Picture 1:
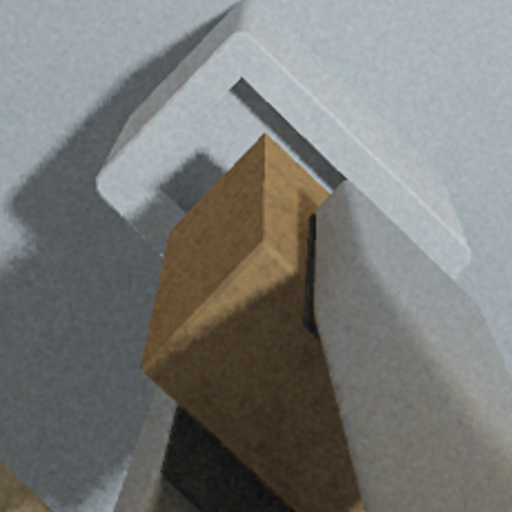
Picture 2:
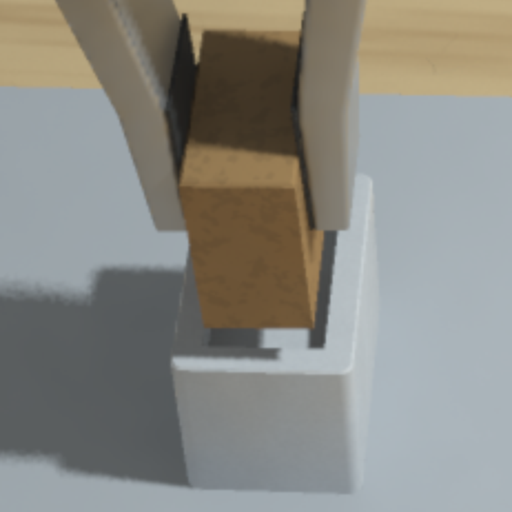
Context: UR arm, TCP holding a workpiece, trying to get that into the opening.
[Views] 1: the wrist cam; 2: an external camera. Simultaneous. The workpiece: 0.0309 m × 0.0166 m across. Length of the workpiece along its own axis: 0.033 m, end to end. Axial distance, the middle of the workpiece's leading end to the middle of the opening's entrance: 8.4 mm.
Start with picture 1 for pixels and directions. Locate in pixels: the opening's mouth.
(283, 220)

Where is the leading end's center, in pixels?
(309, 267)

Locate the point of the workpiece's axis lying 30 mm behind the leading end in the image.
(319, 399)

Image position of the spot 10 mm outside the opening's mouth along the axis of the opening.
(282, 249)

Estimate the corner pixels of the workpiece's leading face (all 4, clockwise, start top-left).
(265, 136), (441, 304), (352, 398), (175, 230)

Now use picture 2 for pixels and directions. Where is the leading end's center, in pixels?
(268, 251)

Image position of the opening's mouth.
(273, 267)

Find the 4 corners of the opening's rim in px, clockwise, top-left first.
(225, 189), (342, 192), (324, 349), (201, 346)

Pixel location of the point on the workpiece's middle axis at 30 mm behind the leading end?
(249, 120)

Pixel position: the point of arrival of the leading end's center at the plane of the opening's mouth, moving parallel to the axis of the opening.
(272, 287)

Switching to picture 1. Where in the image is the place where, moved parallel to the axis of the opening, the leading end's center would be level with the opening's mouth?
(308, 242)

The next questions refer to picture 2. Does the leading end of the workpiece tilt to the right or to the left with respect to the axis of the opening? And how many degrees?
right, 1°

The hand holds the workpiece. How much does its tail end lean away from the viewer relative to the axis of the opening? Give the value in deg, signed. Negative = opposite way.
-2

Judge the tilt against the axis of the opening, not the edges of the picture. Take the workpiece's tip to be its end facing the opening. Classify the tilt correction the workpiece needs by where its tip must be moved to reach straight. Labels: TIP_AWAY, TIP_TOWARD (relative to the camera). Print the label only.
TIP_TOWARD

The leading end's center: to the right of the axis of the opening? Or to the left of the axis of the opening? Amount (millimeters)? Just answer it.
left, 0.5 mm

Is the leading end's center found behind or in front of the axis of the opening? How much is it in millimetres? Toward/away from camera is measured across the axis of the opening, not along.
in front, 4.2 mm

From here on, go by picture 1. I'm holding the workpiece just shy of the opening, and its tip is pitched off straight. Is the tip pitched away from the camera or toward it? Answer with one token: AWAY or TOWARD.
TOWARD

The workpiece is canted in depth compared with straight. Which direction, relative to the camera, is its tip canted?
Toward the camera

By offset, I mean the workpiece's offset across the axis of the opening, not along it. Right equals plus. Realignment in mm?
-3.2 mm
